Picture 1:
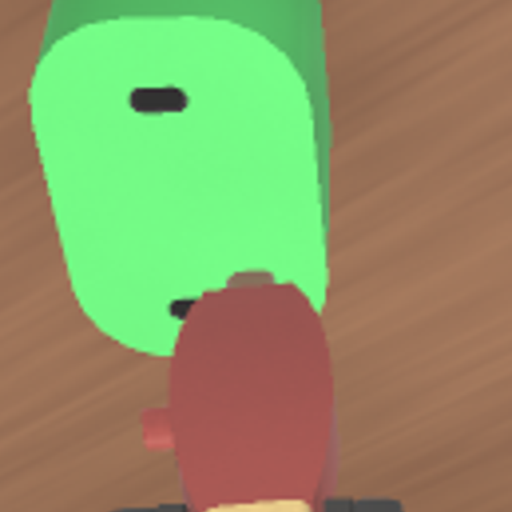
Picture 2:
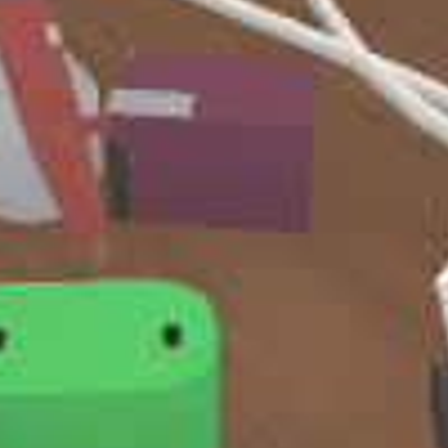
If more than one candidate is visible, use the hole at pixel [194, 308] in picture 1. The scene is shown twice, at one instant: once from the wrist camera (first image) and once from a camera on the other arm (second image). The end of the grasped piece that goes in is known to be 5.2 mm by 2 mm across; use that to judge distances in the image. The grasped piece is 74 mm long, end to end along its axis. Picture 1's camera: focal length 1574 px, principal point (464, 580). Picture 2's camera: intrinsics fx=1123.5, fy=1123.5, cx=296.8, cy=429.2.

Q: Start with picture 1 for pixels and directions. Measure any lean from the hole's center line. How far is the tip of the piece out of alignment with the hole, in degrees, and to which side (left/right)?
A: 2 degrees, left
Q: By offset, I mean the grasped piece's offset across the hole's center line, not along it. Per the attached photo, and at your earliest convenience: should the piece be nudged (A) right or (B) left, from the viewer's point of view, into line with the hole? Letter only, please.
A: B
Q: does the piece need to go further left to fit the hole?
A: yes
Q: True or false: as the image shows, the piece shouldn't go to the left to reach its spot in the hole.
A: False
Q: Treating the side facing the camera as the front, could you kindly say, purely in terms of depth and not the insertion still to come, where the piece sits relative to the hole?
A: In front of it
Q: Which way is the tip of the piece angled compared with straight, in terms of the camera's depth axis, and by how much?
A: Away from the camera, 14°
